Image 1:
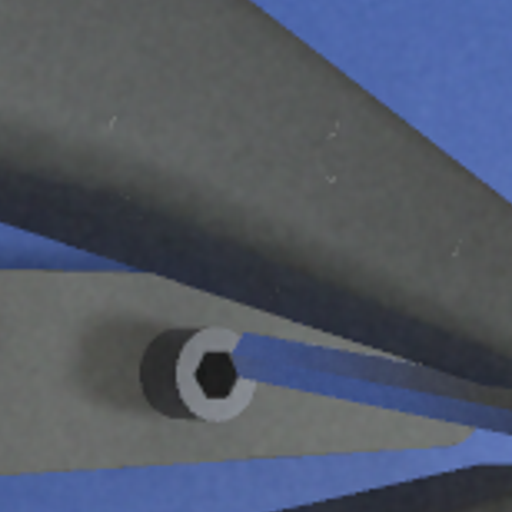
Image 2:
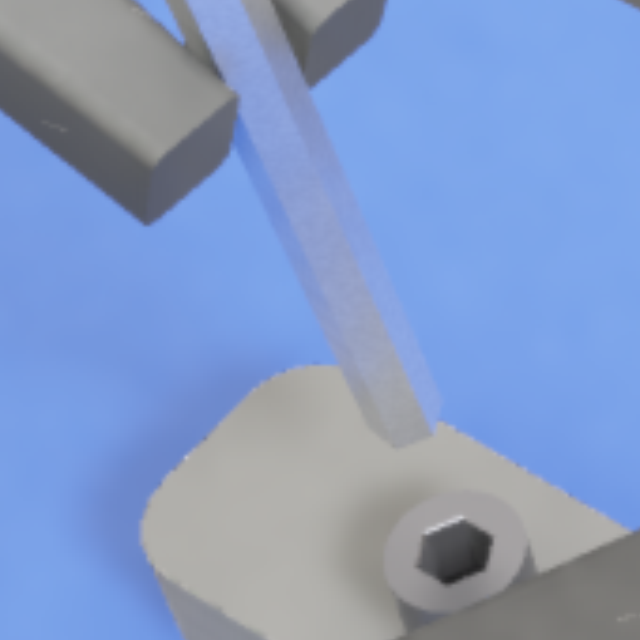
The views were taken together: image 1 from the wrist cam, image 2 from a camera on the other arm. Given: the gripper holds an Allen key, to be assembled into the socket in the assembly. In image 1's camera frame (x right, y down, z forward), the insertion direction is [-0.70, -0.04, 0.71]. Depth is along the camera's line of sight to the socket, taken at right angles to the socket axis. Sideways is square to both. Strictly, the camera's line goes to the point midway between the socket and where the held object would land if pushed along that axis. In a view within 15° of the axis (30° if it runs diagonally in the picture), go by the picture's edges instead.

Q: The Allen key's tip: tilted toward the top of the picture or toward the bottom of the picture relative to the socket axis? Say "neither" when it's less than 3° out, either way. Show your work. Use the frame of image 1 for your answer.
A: Tip at (249, 355)
30 mm back along its center line: (459, 396)
If it were straight, that would be at (435, 356)
The difference has a component of 40.8 px toward the bottom of the picture
At about 10.76 px/mm, that's 40.8 / 10.76 = 3.8 mm
Its rear end leans asin(3.8 / 30) = 7° that way, so its tip points toward the top of the picture
Answer: Up
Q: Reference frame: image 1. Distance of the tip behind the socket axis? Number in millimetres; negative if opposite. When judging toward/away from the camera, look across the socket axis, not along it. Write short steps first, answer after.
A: Image 1: tip at (249, 355), socket at (217, 374)
Image 2: tip at (406, 416), socket at (455, 550)
Let g be the gap along the axis, d the offset away from image 1's camera, and s the offset downward in image 1
s ≈ -2.1 mm
In image 1 it looks 3.3 mm out along the axis: 0.55 g + 0.84 d + 0.01 s = 3.3
In image 2 it looks 10.3 mm out along the axis: 0.56 g - 0.7 d - 0.45 s = 10.3
Solving: g = 11.9 mm, d = -3.8 mm
Answer: -3.8
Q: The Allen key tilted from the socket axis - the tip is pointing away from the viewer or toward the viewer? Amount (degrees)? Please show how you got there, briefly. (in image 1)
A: If it were straight, the Allen key would be seen about 34° from end-on
It's seen about 41° from end-on
Its rear end leans 41 - 34 = 7° away from the viewer, so its tip points toward the viewer
Answer: Toward, 7°
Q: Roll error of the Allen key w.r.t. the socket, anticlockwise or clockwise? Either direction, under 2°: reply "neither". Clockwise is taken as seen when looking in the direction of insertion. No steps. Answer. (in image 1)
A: Clockwise
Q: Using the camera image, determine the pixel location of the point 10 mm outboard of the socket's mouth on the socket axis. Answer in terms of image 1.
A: (269, 375)
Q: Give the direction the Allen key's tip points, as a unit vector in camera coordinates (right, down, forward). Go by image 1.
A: [-0.77, -0.16, 0.61]
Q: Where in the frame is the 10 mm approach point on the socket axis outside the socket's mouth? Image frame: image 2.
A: (430, 476)
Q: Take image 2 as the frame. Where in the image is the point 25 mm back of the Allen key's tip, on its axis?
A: (337, 262)
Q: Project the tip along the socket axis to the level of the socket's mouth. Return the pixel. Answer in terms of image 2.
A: (436, 505)
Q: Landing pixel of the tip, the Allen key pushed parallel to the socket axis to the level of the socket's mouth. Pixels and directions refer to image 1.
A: (187, 354)
